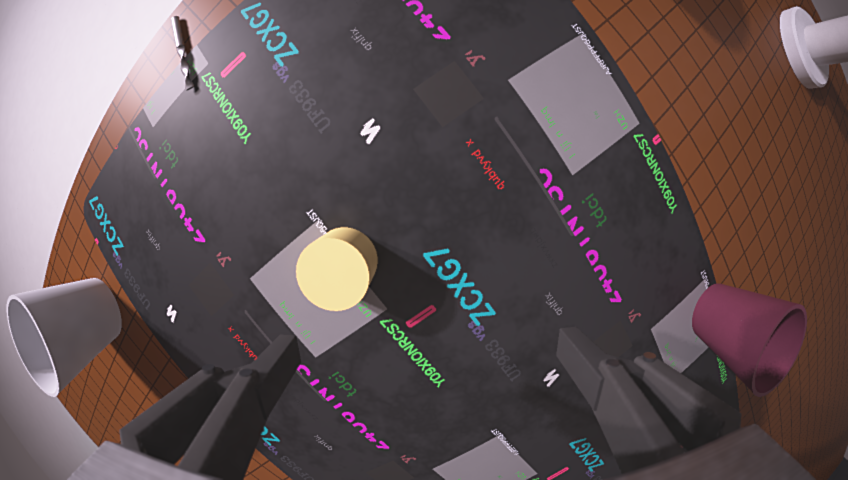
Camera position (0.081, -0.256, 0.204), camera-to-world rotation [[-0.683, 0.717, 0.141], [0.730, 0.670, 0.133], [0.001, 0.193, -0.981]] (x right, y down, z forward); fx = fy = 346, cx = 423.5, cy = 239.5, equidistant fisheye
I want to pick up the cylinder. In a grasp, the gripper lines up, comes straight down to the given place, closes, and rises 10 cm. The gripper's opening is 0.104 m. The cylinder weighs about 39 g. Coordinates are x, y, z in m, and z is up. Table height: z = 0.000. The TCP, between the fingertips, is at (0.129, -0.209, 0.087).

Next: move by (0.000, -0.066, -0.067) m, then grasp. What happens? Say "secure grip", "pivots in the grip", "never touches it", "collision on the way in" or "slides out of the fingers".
never touches it
